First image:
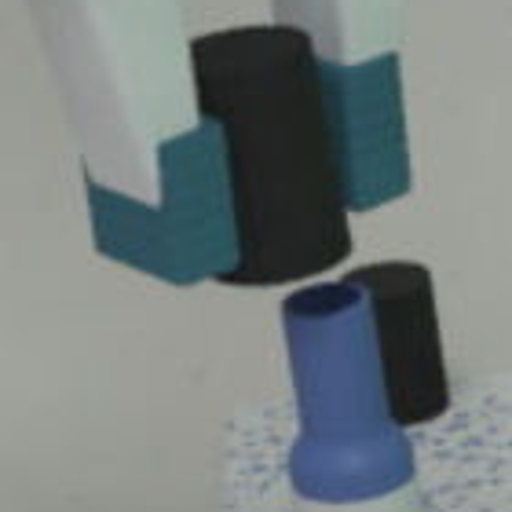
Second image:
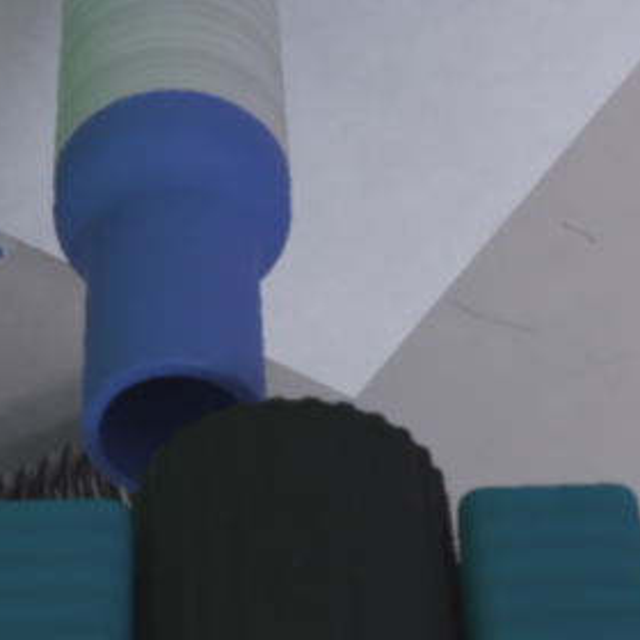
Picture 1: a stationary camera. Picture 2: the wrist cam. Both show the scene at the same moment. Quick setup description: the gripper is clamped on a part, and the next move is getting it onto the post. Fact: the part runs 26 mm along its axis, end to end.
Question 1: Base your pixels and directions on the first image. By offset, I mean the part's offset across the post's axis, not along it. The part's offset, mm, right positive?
-4 mm

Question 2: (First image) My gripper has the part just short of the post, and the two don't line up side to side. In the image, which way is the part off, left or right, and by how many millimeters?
Left, 4 mm

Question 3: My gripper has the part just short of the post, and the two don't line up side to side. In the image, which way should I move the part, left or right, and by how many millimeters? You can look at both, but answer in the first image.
Right, 4 mm

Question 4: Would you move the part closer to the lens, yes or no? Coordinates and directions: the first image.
No

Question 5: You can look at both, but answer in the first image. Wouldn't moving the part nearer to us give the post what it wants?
No

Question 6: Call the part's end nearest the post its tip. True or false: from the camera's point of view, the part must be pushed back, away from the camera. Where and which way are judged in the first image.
True

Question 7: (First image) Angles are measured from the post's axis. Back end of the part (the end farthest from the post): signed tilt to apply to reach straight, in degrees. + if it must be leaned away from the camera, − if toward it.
-3°

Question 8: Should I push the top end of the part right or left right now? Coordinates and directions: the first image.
Right
